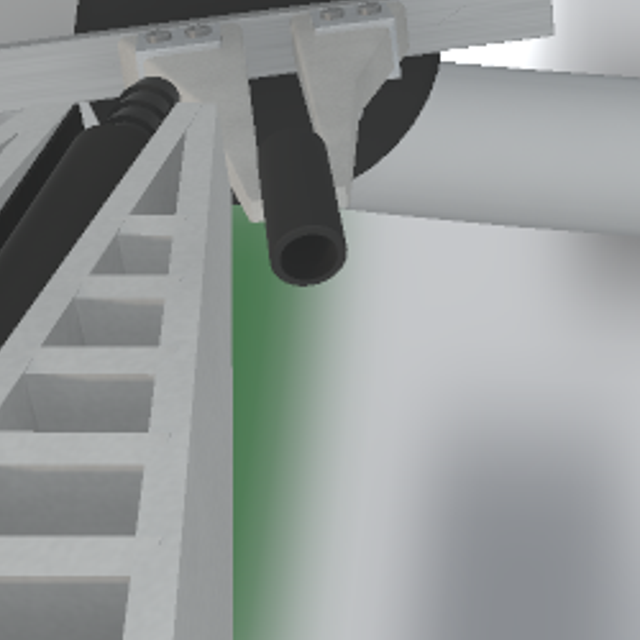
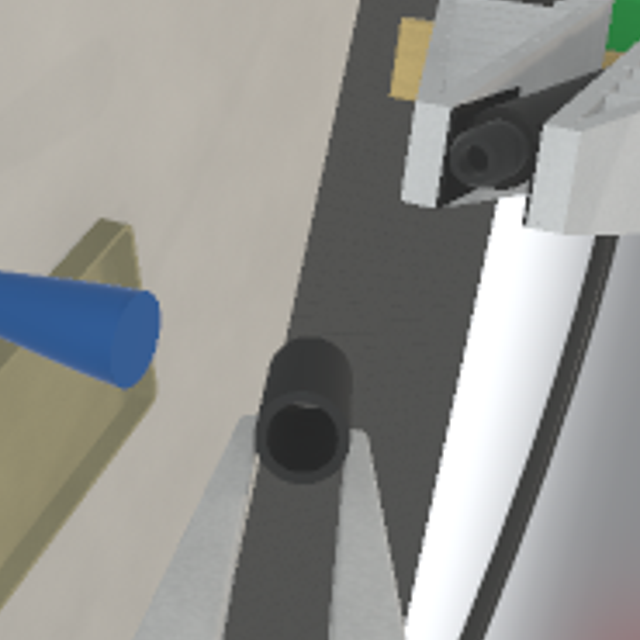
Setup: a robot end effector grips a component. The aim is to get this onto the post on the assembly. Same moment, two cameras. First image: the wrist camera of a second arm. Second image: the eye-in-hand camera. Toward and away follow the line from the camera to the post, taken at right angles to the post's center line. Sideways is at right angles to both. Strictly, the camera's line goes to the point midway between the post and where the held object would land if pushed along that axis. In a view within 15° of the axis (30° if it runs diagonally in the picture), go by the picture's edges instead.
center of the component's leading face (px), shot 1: (309, 257)
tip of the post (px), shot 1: (156, 96)
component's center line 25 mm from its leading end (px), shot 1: (292, 156)
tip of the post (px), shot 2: (472, 161)
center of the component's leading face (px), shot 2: (310, 377)
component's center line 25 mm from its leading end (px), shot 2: (302, 437)
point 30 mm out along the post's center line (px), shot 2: (403, 193)
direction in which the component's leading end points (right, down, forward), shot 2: [0.09, -0.14, 0.99]
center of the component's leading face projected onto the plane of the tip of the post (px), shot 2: (325, 366)
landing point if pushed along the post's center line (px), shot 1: (300, 284)
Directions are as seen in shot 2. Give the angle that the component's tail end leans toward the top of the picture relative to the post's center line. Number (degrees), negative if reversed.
-11
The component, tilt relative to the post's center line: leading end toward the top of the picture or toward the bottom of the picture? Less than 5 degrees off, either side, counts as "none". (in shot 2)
up
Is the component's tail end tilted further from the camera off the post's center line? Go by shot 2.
no
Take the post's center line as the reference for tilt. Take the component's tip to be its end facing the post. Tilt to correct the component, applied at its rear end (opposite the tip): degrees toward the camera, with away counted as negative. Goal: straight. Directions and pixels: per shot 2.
-15°
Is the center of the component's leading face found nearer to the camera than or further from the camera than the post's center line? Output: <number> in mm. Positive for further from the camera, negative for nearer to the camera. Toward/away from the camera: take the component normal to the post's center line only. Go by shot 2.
32
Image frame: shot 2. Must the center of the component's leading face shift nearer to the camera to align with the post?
yes
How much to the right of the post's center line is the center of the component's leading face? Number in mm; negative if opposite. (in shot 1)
27
